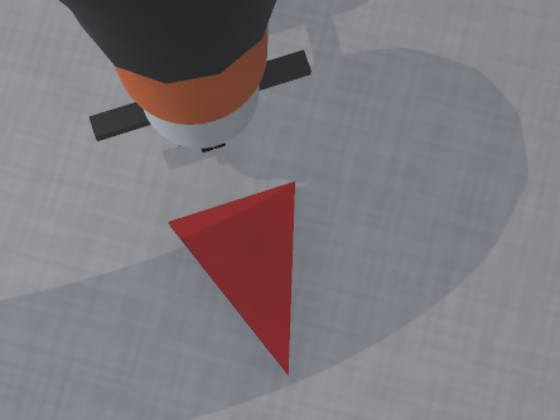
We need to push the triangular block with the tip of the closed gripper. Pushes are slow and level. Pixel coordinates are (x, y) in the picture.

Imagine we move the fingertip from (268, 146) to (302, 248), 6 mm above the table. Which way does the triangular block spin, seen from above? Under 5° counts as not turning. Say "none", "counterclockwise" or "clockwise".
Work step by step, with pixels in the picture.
In the picture, it goes mostly down.
The center of mass is at (250, 260).
The push's line passes right of the center of mass.
Pushing down, right of the center of mass, turns it clockwise.
Answer: clockwise
